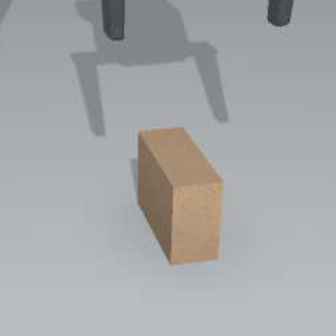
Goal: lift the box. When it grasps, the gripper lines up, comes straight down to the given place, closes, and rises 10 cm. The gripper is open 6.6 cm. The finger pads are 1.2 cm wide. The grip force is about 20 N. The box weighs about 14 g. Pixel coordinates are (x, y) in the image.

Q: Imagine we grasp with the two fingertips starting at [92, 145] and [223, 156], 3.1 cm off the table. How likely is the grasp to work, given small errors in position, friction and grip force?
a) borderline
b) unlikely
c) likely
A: a
